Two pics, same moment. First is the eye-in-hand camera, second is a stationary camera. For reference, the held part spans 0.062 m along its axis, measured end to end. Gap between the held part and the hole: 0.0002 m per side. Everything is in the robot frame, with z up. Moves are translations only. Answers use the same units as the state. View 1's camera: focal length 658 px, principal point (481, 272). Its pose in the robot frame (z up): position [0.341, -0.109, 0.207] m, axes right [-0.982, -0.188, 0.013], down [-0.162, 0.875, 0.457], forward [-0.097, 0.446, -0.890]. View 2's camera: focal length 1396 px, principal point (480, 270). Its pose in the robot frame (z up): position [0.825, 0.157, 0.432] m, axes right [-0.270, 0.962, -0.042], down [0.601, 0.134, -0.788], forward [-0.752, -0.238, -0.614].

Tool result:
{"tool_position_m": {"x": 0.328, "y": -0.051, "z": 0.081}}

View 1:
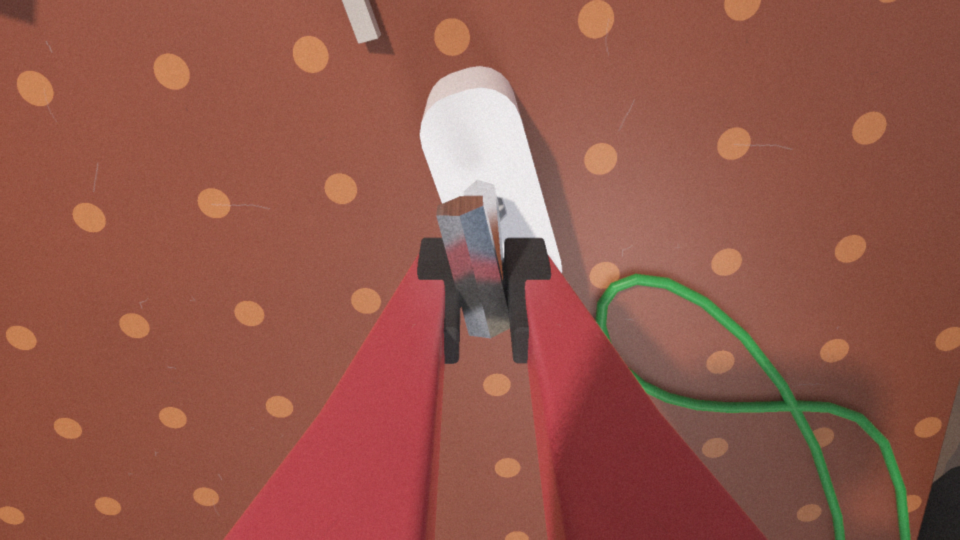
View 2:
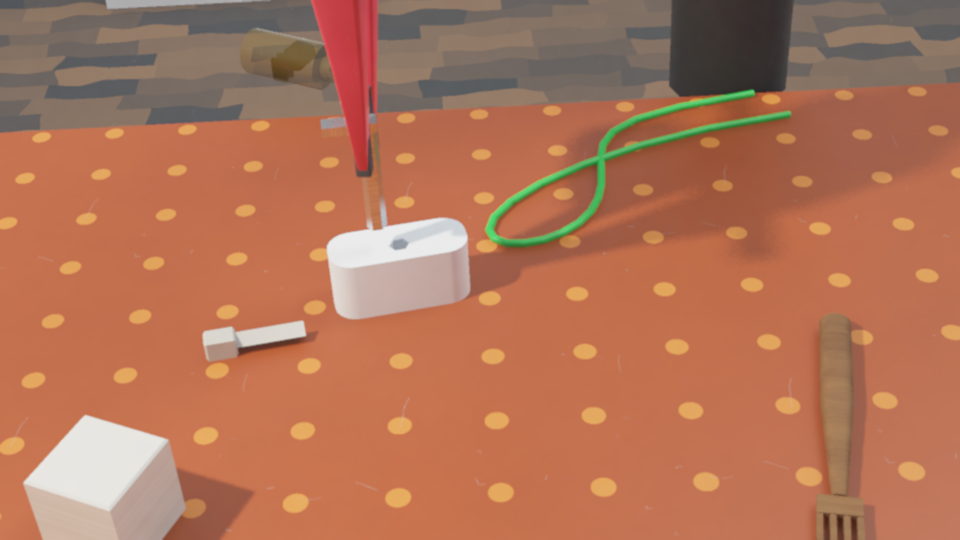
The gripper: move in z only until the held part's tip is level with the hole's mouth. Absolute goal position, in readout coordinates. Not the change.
{"x": 0.328, "y": -0.051, "z": 0.069}

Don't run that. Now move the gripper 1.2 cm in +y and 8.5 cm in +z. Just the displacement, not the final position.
{"x": 0.000, "y": 0.012, "z": 0.085}
